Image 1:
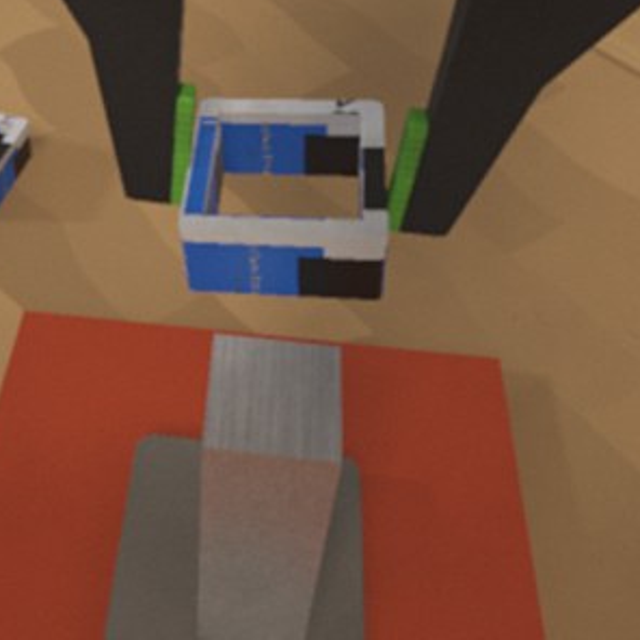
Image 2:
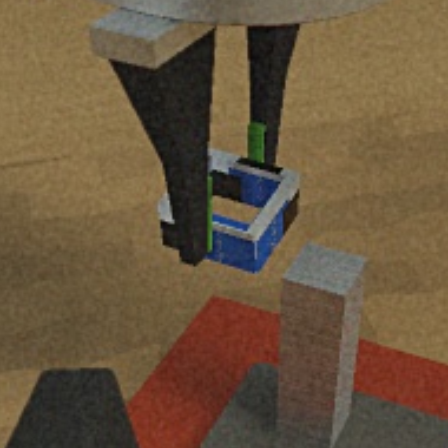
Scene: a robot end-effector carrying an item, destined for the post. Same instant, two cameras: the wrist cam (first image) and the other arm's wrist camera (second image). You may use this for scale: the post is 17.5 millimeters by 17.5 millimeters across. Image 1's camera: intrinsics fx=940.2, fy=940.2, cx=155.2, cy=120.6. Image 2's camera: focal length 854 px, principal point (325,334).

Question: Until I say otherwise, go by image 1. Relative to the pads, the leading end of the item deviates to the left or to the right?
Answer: Right
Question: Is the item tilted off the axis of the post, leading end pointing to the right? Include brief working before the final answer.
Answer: Leading end at (287,224)
10 mm back along its center line: (286,177)
If it were straight, that would be at (292,177)
The difference has a component of 6.2 px to the left
At about 7.01 px/mm, that's 6.2 / 7.01 = 0.9 mm
Its back end leans asin(0.9 / 10) = 5° that way, so its leading end points to the right
Answer: Yes
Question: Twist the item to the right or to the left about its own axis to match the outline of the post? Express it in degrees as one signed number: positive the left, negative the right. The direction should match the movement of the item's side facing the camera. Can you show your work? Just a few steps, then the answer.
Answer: Across its leading end, its midline runs from (197,221) to (381,228)
Matched to the post, that would run from (196,222) to (381,227)
So it's rolled about 1° to the left
Answer: -1
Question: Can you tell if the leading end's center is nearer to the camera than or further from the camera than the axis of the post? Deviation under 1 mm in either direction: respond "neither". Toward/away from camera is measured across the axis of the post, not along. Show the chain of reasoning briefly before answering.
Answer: Image 1: leading end at (287,224), post at (274,394)
Image 2: leading end at (232,228), post at (325,268)
Let g be the gap along the axis, d the offset away from image 1's camera, and s the offset to the right in image 1
s ≈ -0.7 mm
In image 1 it looks 24.8 mm out along the axis: 0.55 g + 0.84 d = 24.8
In image 2 it looks 8.6 mm out along the axis: 0.79 g + 0.22 d + 0.57 s = 8.6
Solving: g = 3.9 mm, d = 27.0 mm
Answer: Further
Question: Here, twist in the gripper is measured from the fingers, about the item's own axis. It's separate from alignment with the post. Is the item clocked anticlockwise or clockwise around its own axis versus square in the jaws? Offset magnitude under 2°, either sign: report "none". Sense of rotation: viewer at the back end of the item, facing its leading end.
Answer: none
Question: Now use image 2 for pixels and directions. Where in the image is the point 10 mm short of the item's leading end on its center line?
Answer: (230,198)
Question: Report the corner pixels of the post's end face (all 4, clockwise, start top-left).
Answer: (306,241), (367,258), (345,296), (281,278)
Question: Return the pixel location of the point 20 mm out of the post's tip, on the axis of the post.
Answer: (330,203)
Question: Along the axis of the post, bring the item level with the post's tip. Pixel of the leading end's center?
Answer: (232,240)
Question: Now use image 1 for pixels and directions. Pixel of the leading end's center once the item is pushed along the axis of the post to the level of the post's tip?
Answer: (285,242)
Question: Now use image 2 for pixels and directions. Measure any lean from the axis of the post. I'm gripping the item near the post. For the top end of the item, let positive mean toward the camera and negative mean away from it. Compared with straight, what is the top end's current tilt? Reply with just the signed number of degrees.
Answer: 5
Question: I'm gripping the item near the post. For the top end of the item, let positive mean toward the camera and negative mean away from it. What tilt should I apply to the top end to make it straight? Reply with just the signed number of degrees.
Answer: -5
